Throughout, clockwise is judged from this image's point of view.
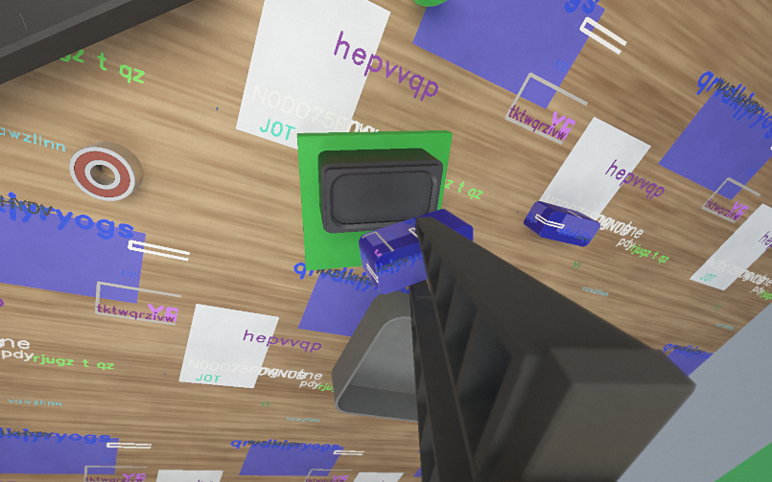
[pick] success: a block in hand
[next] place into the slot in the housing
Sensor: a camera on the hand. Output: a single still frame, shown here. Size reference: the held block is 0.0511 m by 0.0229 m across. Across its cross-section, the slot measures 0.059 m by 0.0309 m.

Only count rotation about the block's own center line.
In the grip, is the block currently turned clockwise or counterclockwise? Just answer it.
counterclockwise
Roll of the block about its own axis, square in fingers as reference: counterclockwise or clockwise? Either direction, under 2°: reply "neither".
counterclockwise
